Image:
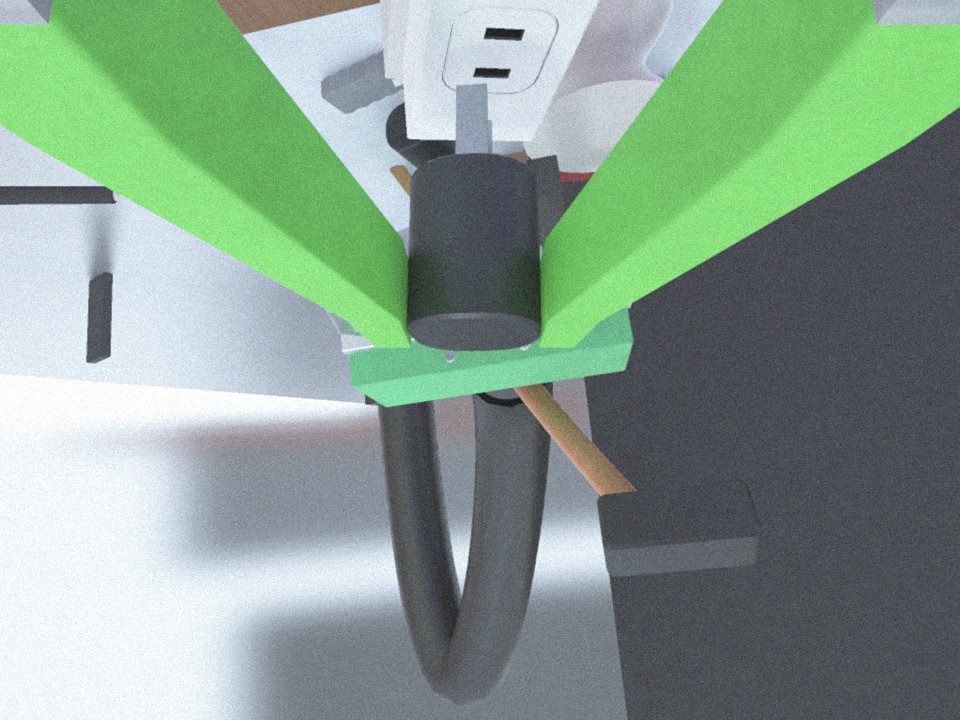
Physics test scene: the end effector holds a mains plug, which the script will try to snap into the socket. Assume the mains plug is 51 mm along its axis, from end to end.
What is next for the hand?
Tilt the mains plug's tail end 5° right, pivoting on its tip. Twist it 16° clockwise, as seen from its tail end. Move the mains plug 6.0 mm right and 2.4 mm farther from the camera. Then push it straight in.

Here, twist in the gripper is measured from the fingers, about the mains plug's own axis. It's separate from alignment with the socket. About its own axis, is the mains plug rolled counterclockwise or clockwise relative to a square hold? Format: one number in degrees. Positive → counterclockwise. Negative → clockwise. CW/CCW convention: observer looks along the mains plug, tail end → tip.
5

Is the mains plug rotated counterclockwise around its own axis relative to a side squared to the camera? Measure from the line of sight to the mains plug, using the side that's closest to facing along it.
Yes

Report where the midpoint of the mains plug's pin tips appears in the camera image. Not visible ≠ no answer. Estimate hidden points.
(475, 104)

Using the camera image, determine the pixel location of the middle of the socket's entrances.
(497, 54)

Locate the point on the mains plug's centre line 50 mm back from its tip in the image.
(474, 332)

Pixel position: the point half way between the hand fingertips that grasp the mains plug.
(474, 309)

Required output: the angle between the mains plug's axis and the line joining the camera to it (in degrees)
56°

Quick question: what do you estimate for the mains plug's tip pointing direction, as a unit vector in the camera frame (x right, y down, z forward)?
[0.00, -0.97, 0.22]

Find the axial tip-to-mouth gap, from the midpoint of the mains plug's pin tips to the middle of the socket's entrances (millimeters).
13.0 mm

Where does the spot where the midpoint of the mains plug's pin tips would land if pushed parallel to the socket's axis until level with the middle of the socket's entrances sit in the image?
(469, 50)

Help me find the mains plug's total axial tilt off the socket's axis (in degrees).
5°
